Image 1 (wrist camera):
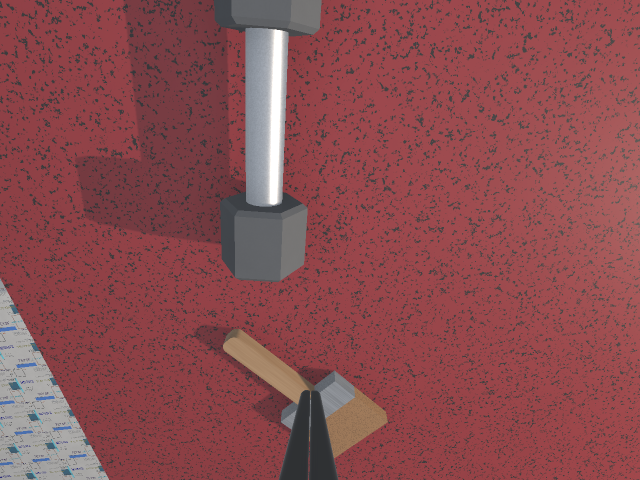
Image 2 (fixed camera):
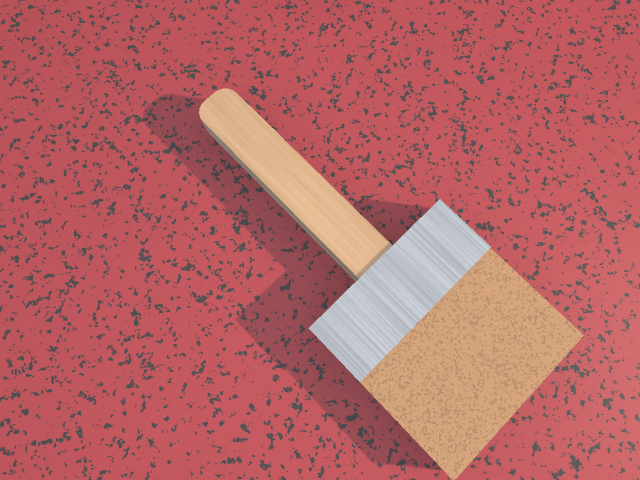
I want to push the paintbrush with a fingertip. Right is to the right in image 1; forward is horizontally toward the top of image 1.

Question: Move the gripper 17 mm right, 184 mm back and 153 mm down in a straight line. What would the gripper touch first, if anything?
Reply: Nothing
